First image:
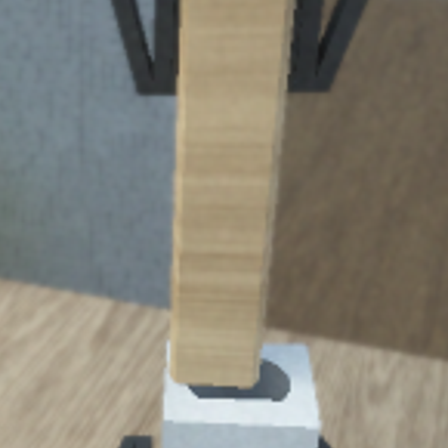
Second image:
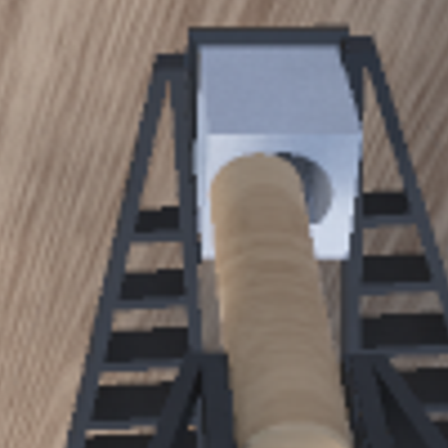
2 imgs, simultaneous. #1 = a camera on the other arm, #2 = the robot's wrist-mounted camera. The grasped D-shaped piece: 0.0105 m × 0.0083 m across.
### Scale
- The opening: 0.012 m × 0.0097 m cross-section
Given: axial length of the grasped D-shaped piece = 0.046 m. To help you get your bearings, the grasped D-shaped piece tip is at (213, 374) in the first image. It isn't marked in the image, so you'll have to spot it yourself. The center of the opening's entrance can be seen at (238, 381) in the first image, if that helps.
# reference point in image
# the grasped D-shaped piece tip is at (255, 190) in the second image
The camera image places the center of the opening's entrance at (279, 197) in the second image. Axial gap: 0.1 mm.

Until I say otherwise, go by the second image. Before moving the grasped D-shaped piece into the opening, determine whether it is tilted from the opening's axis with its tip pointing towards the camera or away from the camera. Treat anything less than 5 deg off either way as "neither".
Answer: neither
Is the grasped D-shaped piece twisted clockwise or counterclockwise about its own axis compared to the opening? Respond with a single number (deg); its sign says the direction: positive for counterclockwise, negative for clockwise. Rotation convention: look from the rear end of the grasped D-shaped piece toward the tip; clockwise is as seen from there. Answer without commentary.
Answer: -3
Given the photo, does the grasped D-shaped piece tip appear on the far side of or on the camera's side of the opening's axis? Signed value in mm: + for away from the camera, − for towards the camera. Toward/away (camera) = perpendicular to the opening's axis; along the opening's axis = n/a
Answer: -1.6
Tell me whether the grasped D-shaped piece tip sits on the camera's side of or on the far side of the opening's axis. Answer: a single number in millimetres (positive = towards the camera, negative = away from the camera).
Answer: +1.6
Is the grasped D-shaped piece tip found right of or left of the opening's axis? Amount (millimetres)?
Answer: Left, 2.6 mm
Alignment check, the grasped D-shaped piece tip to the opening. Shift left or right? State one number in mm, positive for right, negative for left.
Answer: +2.6
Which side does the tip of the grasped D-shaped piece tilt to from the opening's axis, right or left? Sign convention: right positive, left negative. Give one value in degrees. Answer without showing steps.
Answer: 0
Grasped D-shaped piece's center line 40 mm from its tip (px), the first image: (235, 29)
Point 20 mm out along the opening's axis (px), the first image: (250, 226)
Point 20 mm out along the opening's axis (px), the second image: (297, 300)
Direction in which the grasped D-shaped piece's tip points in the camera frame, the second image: [0.10, -0.58, 0.81]
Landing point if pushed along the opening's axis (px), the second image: (255, 189)
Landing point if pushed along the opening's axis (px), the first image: (213, 375)
